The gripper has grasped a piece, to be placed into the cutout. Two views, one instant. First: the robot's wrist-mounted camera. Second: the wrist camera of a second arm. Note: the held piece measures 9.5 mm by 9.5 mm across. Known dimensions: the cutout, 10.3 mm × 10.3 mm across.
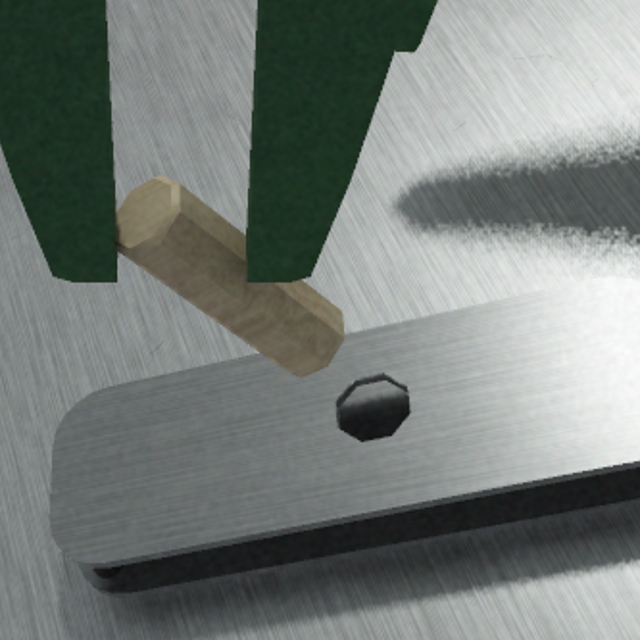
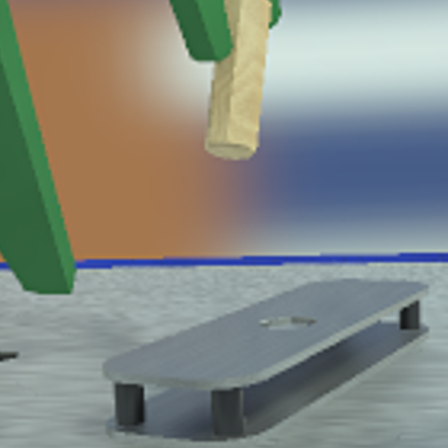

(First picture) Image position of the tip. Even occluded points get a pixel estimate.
(314, 342)
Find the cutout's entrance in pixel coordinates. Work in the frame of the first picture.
(372, 407)
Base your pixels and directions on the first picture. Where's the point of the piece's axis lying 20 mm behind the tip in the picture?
(211, 265)
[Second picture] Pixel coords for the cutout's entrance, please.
(288, 322)
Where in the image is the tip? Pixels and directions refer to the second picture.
(229, 153)
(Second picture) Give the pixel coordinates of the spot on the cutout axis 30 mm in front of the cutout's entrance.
(280, 167)
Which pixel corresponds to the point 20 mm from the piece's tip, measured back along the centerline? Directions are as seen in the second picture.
(240, 55)
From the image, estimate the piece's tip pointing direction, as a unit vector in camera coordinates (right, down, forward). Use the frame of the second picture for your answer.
[-0.09, 0.98, -0.18]
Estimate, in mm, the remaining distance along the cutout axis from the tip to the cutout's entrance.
32.9 mm
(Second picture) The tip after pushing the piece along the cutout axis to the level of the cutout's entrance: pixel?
(239, 319)
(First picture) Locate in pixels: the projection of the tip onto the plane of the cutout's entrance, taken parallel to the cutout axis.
(379, 474)
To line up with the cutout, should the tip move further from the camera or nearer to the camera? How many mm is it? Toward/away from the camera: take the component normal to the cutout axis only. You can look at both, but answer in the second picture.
5.5 mm nearer
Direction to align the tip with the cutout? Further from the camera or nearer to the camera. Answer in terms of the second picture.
Nearer
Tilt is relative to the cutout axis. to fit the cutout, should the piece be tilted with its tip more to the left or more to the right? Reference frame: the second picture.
right
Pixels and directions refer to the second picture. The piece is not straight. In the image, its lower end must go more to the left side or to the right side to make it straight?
right
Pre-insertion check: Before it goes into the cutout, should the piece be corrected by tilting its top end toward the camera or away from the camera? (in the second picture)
Its top end should be tilted 18° toward the camera.
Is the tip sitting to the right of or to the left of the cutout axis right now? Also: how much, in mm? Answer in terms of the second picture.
9.5 mm left
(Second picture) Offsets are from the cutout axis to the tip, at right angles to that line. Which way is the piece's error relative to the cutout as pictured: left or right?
Left
